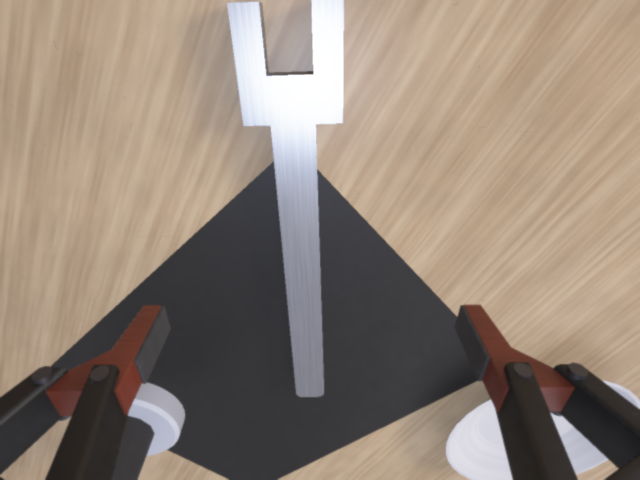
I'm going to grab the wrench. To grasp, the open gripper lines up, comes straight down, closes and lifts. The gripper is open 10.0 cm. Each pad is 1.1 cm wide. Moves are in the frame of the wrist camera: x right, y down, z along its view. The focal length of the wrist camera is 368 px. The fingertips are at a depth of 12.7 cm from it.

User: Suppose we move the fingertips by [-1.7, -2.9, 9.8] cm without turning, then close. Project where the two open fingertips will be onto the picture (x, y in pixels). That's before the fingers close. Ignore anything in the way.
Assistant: [206, 235] and [370, 235]

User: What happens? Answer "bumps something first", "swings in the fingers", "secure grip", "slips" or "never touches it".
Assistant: never touches it
